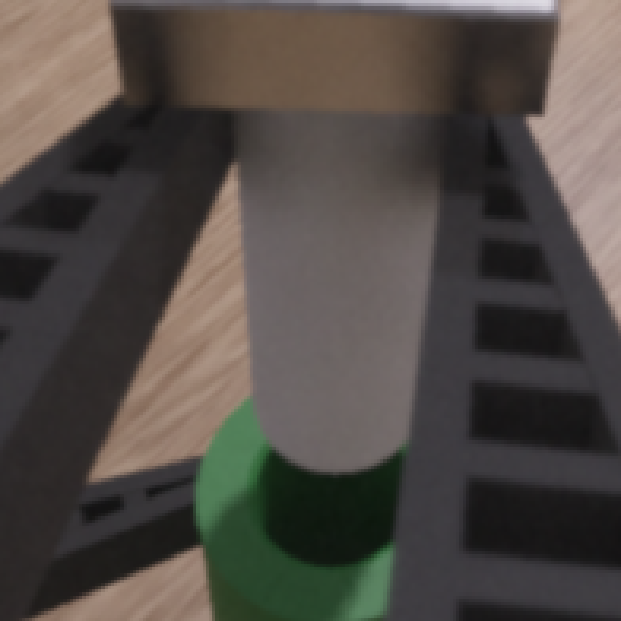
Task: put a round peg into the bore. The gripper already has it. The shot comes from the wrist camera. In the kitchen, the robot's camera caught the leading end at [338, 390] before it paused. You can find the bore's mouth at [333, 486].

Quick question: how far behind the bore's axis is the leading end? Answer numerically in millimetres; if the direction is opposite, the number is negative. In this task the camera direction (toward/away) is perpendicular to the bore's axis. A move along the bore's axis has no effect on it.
-0.2
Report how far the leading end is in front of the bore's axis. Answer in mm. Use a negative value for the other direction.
0.2
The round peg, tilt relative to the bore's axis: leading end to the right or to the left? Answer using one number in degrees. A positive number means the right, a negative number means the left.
-1
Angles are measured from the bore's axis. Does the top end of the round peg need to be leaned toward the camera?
No
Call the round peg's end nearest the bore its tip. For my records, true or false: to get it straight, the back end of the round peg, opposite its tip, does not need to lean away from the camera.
False
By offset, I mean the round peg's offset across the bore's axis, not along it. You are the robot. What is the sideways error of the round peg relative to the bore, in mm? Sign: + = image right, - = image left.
+0.7 mm
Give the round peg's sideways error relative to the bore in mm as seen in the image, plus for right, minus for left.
+0.7 mm
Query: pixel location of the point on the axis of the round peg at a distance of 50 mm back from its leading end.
[342, 112]
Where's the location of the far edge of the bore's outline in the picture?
[332, 414]
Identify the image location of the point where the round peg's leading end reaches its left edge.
[252, 393]
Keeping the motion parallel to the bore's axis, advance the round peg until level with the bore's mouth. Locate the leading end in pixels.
[339, 487]
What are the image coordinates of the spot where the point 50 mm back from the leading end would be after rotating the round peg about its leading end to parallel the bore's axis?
[335, 90]
